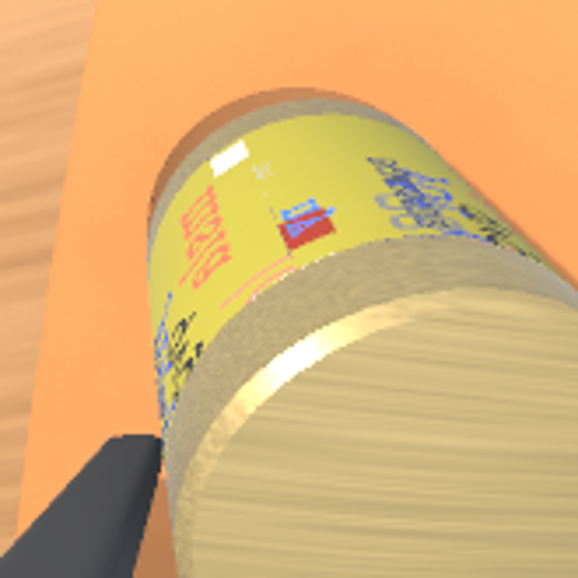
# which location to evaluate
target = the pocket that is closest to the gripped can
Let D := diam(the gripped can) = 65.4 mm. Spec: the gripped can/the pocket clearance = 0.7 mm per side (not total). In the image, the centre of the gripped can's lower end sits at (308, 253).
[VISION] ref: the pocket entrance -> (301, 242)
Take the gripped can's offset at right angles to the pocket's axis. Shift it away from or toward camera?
Away
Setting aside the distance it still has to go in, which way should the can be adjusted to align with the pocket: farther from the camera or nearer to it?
Farther
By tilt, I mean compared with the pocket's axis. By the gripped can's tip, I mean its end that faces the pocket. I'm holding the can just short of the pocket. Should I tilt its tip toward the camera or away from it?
Toward the camera.
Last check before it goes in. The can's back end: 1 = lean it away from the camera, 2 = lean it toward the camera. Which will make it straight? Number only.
1
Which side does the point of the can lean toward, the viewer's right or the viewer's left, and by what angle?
The viewer's left, 15°
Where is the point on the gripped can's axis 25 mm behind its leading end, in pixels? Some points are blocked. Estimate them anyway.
(332, 304)
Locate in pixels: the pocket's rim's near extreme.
(342, 93)
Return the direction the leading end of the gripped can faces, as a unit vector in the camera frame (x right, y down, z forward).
[-0.20, -0.24, 0.95]
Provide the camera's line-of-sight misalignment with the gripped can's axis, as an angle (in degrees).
24
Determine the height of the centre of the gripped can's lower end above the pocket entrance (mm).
9.2
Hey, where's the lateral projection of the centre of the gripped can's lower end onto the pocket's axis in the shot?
(297, 258)
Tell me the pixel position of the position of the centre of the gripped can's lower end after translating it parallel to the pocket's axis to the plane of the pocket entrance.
(312, 237)
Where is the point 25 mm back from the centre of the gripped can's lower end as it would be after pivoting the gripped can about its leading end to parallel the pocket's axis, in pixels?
(294, 305)
